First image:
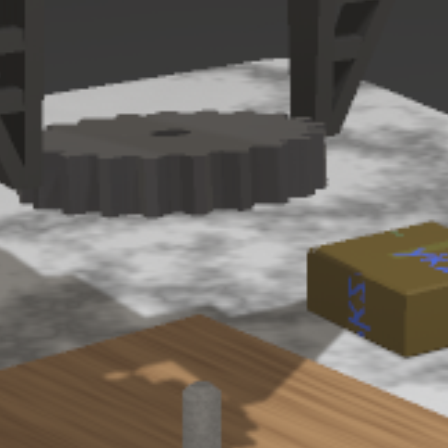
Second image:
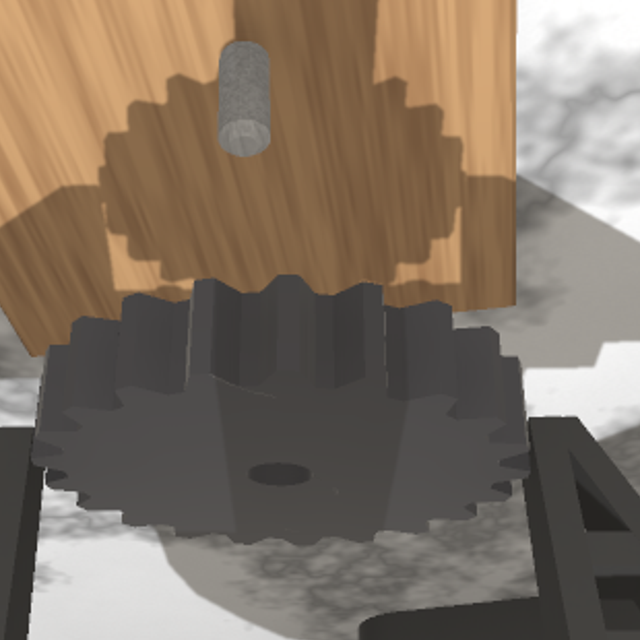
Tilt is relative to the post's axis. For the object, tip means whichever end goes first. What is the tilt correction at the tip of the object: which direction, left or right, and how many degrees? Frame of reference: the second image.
Left, 2°
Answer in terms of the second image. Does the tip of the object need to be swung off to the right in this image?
No.
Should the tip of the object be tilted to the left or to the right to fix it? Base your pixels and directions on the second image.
The tip should be tilted to the left.
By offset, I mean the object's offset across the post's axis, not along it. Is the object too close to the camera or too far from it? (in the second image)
Too far
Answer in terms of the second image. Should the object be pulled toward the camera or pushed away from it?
pulled
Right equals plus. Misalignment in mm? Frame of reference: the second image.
3.9 mm
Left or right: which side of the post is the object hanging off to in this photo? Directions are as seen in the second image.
right
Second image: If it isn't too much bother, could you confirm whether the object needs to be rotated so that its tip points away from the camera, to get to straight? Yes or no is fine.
Yes
